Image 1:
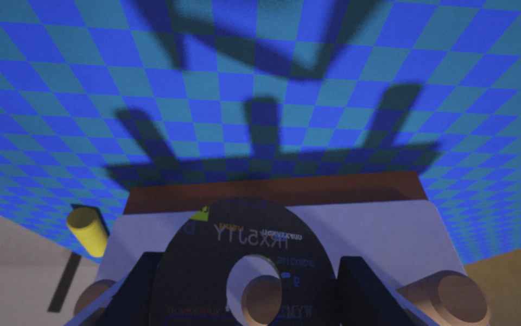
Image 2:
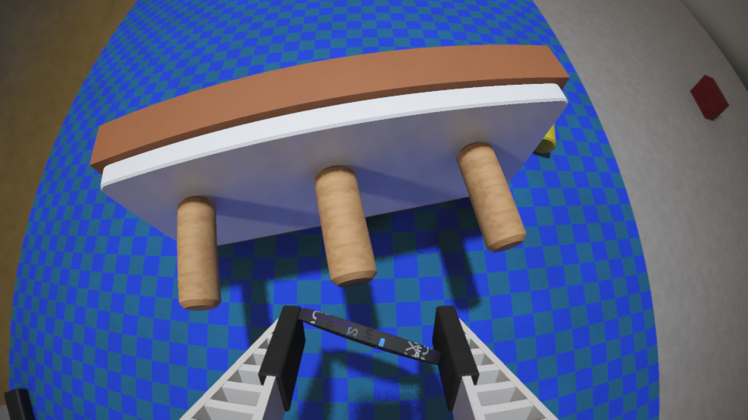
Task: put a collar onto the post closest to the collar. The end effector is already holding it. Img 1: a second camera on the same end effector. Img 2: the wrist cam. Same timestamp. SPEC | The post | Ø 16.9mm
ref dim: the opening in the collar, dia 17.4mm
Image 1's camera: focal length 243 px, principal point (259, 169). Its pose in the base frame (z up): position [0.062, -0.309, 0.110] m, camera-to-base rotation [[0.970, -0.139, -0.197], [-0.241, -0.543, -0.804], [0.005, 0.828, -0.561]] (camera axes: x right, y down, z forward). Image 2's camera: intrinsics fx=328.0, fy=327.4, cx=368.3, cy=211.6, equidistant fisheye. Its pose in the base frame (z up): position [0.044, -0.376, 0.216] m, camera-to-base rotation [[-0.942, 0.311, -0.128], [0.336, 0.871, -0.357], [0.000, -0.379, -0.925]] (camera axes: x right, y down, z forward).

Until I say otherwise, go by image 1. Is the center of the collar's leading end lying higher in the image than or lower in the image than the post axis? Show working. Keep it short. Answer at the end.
Leading end at (253, 290), post at (265, 301)
Gap along the axis ≈ 18.8 mm
Pushed straight on, it lands at (260, 299)
Its miss has a component of 2.4 px toward the top of the picture
Scale that way ≈ 3.45 px/mm
Offset = 2.4 / 3.45 = 0.7 mm
Final answer: Higher

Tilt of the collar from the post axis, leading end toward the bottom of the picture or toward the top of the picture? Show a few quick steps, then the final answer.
Leading end at (253, 290)
10 mm back along its center line: (269, 286)
If it were straight, that would be at (247, 284)
The difference has a component of 1.8 px toward the bottom of the picture
At about 4.73 px/mm, that's 1.8 / 4.73 = 0.4 mm
Its tail end leans asin(0.4 / 10) = 2° that way, so its leading end points toward the top of the picture
Final answer: Up

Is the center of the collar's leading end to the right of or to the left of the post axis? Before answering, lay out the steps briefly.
Leading end at (253, 290), post at (265, 301)
Gap along the axis ≈ 18.8 mm
Pushed straight on, it lands at (260, 299)
Its miss has a component of 4.9 px to the left
Scale that way ≈ 3.04 px/mm
Offset = 4.9 / 3.04 = 1.6 mm
Final answer: Left

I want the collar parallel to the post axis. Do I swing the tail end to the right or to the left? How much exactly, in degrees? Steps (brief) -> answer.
Leading end at (253, 290)
10 mm back along its center line: (269, 286)
If it were straight, that would be at (247, 284)
The difference has a component of 21.7 px to the right
At about 4.28 px/mm, that's 21.7 / 4.28 = 5.1 mm
Its tail end leans asin(5.1 / 10) = 31° that way, so its leading end points to the left
Final answer: 31 degrees left
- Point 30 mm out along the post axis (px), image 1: (253, 286)
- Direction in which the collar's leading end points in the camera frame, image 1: [-0.41, 0.48, 0.78]
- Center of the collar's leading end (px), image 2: (370, 333)
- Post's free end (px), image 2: (355, 282)
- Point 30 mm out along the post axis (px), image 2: (372, 365)
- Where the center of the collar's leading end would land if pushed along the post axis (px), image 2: (359, 281)

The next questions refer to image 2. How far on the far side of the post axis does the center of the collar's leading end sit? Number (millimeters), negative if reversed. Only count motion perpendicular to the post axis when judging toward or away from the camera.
0.7
